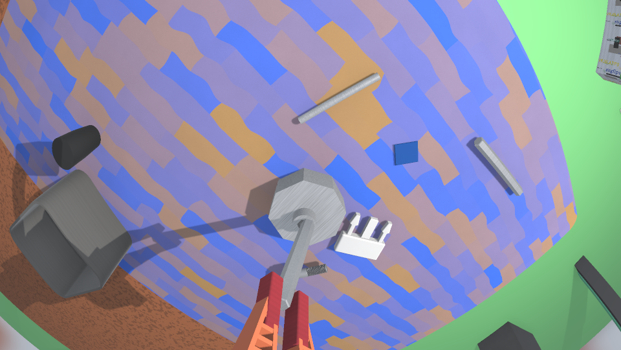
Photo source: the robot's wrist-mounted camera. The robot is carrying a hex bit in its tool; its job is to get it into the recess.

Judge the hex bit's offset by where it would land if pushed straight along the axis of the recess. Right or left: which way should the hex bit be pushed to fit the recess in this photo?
It should be pushed to the left.
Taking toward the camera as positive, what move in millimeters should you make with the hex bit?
-1.8 mm
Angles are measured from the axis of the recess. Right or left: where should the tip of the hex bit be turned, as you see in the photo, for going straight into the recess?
left
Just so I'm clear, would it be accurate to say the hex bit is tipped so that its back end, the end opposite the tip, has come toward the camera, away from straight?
Yes
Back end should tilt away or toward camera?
away
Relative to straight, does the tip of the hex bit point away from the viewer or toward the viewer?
away
